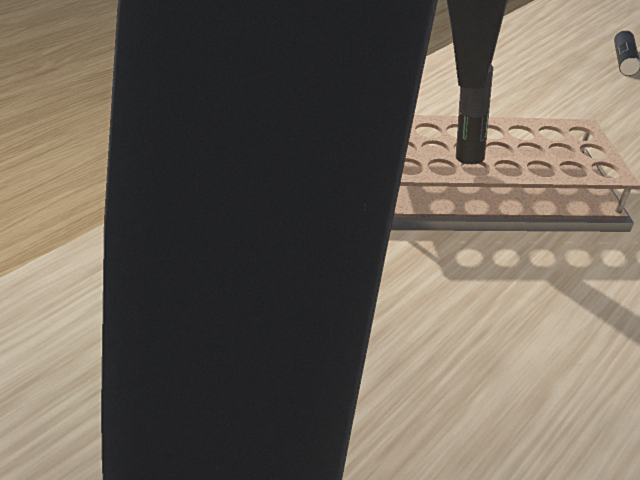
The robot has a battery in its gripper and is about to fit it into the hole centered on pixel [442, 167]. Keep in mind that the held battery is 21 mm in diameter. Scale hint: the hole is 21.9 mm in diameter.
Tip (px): (470, 157)
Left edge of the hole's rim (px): (427, 163)
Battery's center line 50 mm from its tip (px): (475, 94)
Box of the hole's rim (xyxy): [427, 158, 457, 175]
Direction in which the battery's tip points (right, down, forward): [0.05, 0.80, 0.60]
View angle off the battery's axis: 59.4°

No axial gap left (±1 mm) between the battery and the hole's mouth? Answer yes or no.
No
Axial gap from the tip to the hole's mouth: 11 mm
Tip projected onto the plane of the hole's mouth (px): (466, 170)
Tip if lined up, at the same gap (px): (445, 153)

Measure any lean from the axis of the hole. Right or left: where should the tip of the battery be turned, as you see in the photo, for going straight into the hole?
left

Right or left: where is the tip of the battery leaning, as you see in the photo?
right

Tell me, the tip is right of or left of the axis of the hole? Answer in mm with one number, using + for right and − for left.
18

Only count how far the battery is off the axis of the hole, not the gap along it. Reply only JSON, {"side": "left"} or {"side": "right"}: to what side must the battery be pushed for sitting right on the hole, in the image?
{"side": "left"}
